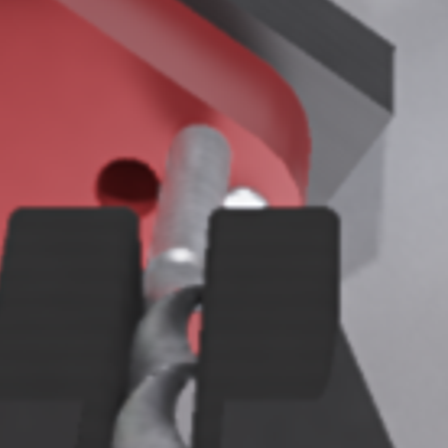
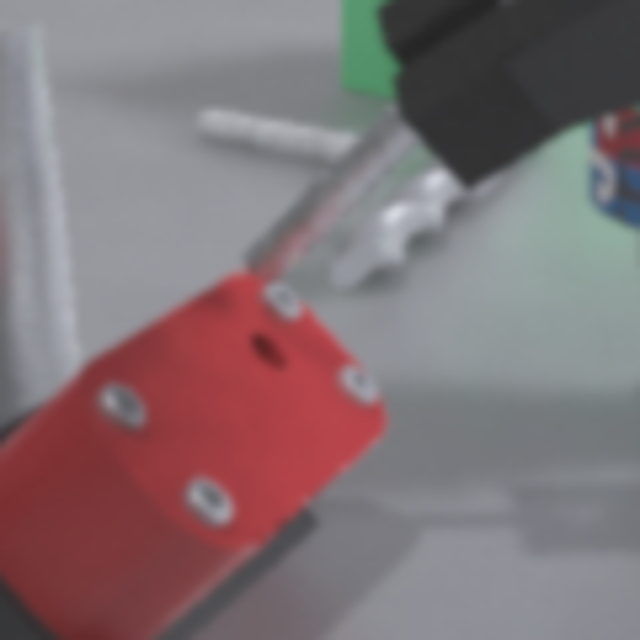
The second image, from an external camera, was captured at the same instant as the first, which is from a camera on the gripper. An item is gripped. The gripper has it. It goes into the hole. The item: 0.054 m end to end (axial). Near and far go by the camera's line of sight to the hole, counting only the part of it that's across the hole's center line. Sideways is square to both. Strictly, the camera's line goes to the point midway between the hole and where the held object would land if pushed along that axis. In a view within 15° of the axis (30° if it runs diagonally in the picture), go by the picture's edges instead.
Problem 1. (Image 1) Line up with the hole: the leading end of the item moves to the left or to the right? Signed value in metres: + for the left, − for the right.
0.0044
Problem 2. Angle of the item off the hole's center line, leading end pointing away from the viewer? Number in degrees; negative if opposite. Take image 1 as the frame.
0
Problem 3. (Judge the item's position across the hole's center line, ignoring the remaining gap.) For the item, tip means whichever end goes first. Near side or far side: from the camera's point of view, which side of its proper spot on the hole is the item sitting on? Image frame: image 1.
Near side
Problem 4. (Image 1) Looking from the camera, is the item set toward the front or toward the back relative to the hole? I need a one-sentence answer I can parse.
It is set toward the front.
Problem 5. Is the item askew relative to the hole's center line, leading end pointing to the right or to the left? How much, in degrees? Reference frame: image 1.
left, 1°
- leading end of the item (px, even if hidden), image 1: (200, 153)
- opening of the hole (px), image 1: (127, 189)
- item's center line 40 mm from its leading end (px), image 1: (160, 393)
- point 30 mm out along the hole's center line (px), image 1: (80, 359)
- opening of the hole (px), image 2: (269, 351)
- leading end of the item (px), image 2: (258, 271)
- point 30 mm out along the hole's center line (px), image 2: (471, 158)
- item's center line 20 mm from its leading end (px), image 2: (389, 140)
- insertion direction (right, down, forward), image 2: [-0.64, 0.64, 0.42]
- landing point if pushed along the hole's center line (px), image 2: (232, 296)
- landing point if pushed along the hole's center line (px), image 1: (204, 134)
